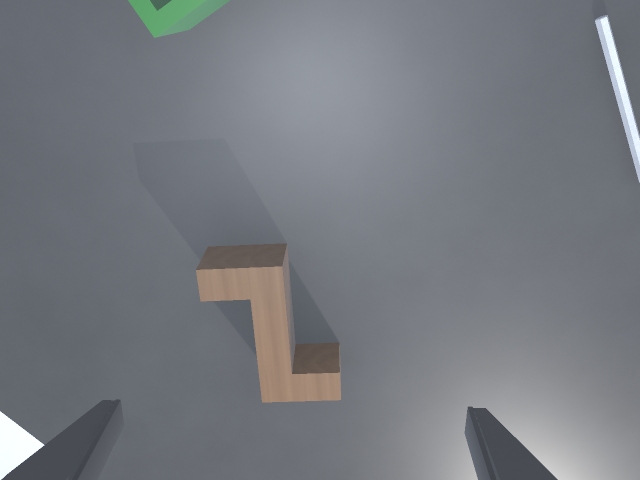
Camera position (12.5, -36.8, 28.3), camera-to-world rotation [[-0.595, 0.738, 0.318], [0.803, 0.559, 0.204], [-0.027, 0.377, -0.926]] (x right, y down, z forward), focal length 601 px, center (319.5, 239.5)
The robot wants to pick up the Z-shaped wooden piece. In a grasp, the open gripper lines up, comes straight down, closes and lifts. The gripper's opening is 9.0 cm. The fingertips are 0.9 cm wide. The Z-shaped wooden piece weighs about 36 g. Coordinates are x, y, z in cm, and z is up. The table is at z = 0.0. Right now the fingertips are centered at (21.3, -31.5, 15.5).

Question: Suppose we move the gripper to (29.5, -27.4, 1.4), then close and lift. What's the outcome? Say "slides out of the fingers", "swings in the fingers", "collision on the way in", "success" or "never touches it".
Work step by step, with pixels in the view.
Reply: Open fingertips: (201, 380) and (368, 383)
Their height above the table: 1.4 cm
Way in: clear.
The fingers overlap it by 1.5 cm from their tips.
Width at the pads: 4.0 cm
Once gripped, the pads press on it head-on.
Weight: about 36 g
Center of mass: (274, 323), 3.8 cm horizontally from the middle of where it's gripped
The pads can hold that.
Answer: success
